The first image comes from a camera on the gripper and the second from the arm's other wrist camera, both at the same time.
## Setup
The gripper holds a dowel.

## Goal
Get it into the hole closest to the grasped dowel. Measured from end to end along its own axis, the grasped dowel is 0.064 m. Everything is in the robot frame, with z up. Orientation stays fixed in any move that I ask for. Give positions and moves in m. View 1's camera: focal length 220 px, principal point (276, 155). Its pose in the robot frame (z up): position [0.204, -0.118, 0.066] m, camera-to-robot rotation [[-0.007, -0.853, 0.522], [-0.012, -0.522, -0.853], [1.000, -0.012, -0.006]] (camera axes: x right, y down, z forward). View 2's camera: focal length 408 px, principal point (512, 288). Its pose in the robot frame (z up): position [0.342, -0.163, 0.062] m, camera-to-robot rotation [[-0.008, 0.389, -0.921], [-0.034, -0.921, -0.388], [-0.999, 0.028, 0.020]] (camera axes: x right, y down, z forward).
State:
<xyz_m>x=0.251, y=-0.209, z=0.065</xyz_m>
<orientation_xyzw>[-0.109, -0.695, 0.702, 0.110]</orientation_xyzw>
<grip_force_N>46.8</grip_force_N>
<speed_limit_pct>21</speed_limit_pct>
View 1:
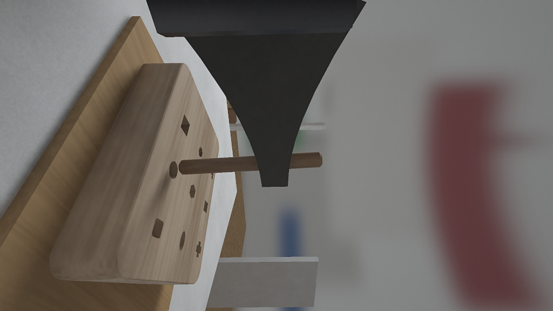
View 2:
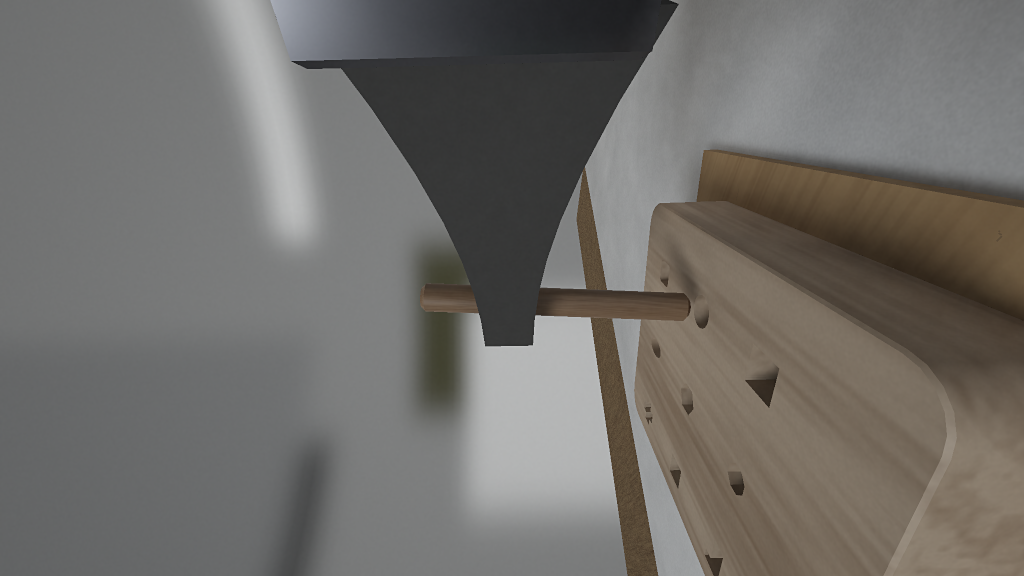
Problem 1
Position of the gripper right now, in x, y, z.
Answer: x=0.251, y=-0.209, z=0.065
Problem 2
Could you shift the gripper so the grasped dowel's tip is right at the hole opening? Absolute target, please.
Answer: x=0.251, y=-0.211, z=0.061
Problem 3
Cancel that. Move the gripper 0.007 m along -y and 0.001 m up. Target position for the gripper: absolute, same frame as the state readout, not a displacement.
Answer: x=0.251, y=-0.216, z=0.066
